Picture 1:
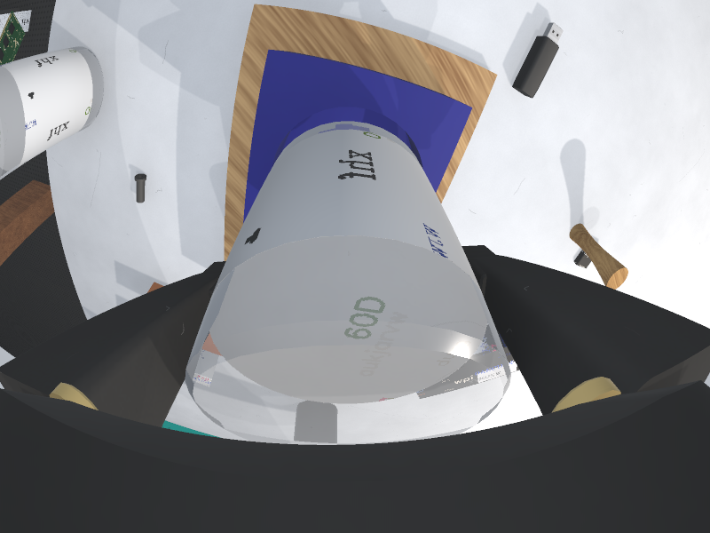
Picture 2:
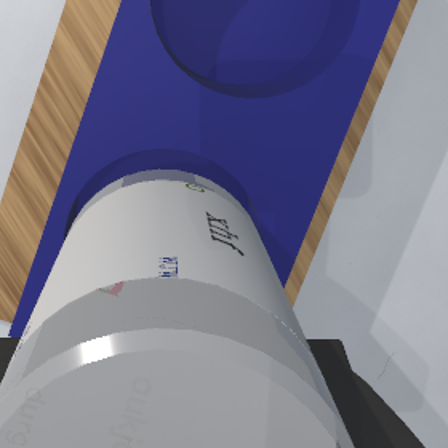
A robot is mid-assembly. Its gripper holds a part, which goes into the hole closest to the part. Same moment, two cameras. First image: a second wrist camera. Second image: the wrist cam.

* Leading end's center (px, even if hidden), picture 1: (347, 196)
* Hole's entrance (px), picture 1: (347, 182)
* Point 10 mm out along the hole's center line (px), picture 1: (347, 192)
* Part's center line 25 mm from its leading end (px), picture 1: (347, 231)
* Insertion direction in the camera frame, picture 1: [-0.01, -0.63, 0.77]
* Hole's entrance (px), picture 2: (163, 245)
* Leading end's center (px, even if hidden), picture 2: (163, 265)
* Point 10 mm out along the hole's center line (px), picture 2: (163, 259)
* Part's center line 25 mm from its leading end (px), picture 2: (163, 307)
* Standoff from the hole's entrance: 14 mm
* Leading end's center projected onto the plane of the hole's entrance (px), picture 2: (163, 245)
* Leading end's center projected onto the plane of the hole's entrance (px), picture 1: (347, 182)

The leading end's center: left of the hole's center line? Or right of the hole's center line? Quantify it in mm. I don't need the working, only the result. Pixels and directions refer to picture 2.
0 mm

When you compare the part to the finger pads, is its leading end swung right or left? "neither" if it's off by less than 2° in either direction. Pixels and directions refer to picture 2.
neither

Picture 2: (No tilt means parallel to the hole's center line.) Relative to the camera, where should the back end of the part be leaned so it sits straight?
Away from the camera

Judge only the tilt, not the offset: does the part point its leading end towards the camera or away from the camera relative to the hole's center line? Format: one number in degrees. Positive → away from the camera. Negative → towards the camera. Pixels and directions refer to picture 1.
-2

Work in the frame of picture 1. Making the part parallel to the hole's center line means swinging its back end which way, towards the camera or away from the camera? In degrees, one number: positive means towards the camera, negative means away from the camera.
+2
